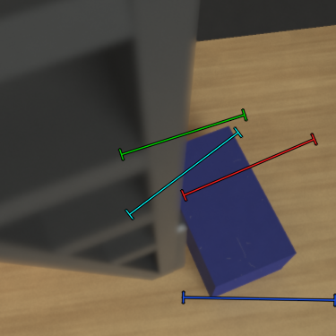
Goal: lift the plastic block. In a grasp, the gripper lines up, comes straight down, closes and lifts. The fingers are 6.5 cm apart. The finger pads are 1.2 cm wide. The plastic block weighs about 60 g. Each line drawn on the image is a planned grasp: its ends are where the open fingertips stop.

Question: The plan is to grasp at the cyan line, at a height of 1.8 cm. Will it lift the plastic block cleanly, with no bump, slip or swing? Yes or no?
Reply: Yes
